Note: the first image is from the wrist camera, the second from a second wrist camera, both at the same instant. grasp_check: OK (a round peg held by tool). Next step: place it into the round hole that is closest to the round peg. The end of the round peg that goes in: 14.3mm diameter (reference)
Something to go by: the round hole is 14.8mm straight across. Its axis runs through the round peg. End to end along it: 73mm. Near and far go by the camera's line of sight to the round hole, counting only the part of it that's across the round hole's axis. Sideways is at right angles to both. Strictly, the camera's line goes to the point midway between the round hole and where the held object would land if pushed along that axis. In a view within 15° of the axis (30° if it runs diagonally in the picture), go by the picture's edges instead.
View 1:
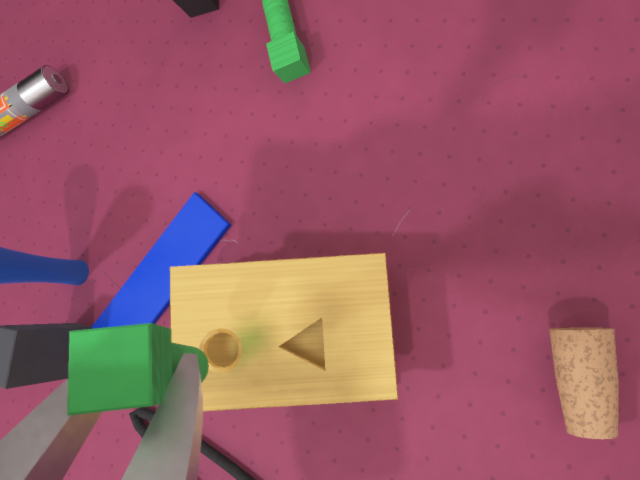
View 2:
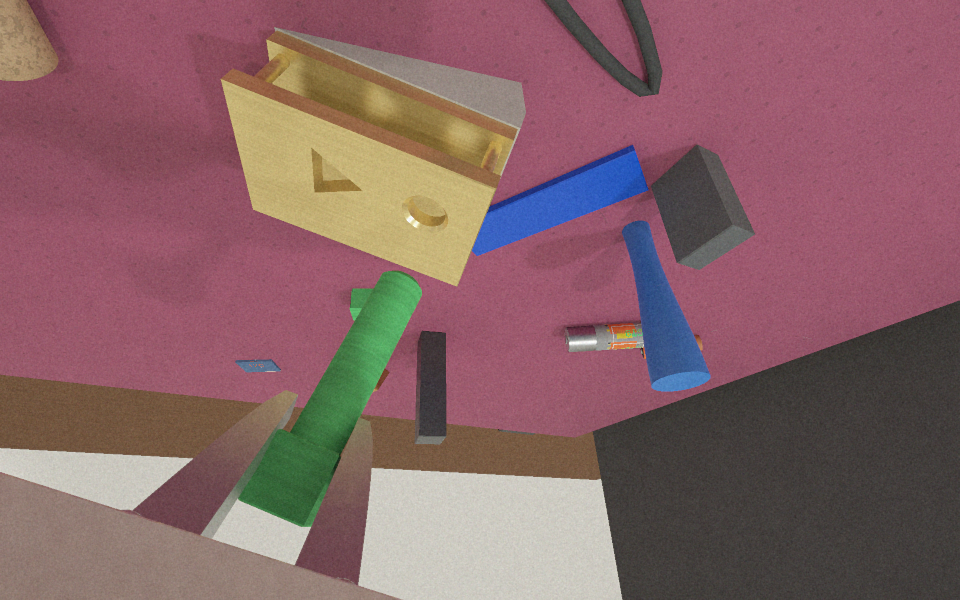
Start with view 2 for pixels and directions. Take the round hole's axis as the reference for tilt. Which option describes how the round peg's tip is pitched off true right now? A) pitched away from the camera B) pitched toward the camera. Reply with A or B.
B
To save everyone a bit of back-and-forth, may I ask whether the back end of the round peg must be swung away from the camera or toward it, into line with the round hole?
Toward
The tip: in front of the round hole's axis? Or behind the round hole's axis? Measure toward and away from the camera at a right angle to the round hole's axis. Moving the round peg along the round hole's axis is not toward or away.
In front
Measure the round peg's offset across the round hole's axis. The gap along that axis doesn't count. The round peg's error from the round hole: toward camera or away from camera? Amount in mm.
Toward camera, 3.9 mm.
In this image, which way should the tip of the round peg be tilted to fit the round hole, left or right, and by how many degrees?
Left, 3 degrees
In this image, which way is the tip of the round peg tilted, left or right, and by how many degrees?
Right, 3 degrees
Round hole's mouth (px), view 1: [220, 350]
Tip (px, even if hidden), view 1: [189, 367]
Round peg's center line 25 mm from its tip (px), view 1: [170, 367]
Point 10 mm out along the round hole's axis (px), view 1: [214, 352]
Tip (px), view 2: [404, 280]
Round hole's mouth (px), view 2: [425, 214]
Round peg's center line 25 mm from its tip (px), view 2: [368, 346]
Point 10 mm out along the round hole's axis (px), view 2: [416, 233]
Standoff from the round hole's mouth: 32.8 mm
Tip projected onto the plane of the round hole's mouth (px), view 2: [435, 212]
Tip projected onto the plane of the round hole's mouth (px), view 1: [212, 359]
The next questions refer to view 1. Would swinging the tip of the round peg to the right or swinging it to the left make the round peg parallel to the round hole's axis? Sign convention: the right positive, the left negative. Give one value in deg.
4
